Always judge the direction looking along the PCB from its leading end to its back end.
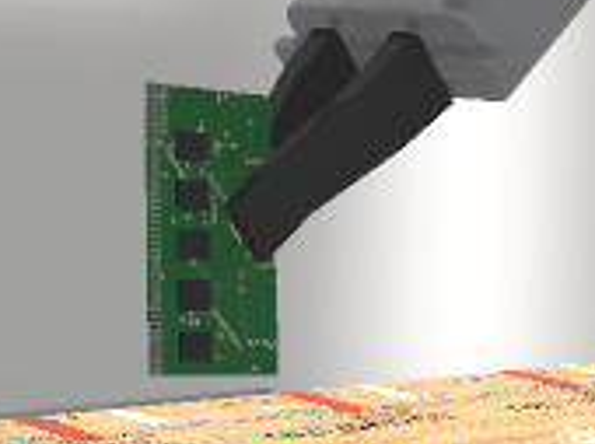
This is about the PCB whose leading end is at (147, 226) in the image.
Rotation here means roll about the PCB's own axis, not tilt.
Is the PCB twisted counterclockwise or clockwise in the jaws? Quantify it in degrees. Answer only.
Counterclockwise, 9.2 degrees

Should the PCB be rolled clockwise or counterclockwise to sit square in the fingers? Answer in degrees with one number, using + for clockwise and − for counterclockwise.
9.2
